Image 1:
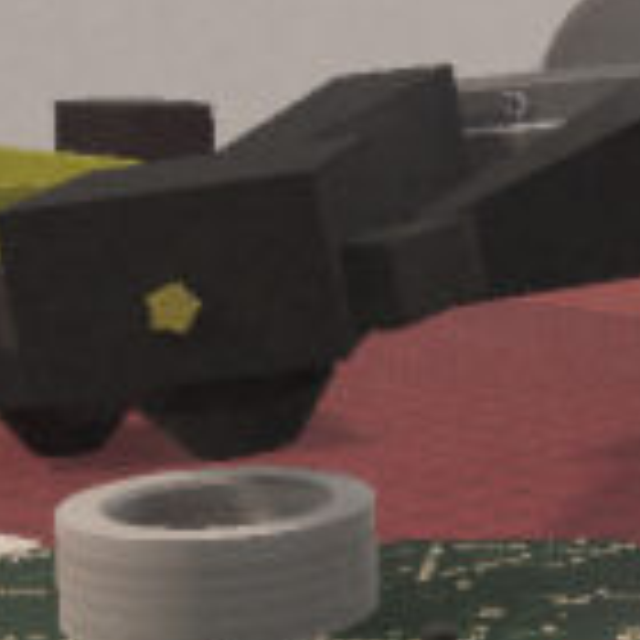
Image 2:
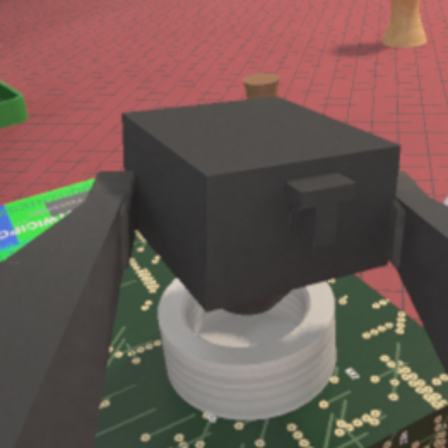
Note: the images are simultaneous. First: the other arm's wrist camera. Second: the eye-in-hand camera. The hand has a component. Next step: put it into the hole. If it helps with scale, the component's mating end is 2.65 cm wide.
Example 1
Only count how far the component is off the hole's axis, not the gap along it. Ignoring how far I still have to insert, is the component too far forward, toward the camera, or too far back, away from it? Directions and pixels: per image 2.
It's too far forward.
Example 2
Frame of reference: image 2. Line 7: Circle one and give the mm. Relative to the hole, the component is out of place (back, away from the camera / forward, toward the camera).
Forward, toward the camera, 6 mm
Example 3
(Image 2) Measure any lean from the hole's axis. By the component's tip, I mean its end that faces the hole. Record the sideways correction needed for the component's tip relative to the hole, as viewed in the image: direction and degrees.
Right, 7°
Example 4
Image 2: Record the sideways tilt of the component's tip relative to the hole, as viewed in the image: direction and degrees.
Left, 7°
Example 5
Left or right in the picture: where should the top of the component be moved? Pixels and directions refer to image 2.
Left
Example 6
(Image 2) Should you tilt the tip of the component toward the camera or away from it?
away
